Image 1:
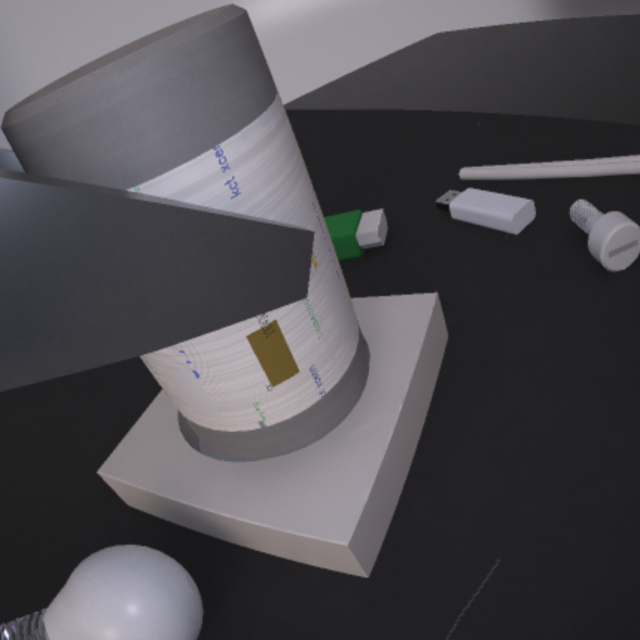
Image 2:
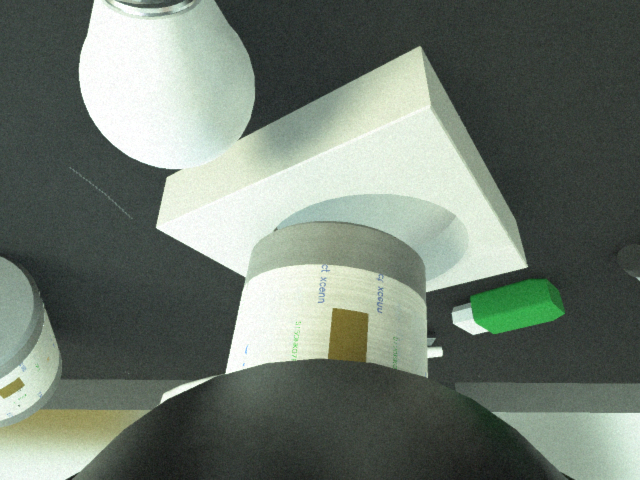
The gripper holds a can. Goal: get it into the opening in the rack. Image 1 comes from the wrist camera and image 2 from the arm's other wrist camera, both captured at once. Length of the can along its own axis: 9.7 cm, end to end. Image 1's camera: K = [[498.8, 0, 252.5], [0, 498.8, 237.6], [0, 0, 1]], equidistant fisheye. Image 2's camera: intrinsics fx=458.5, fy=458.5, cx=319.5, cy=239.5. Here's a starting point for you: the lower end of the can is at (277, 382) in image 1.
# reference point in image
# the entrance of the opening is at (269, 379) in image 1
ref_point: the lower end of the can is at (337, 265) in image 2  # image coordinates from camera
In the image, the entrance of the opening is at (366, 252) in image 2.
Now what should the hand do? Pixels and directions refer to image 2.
Swing the can's rear end 6° to the right, pivoting on its leading end. Move the can 9 mm to the right. Then slide it straight in.
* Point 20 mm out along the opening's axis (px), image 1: (243, 330)
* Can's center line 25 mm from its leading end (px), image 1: (245, 320)
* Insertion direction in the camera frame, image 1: [0.39, 0.84, 0.38]
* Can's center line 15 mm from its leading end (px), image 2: (333, 309)
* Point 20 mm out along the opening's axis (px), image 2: (369, 311)
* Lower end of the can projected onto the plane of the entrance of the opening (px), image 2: (336, 252)
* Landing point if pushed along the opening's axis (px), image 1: (283, 393)
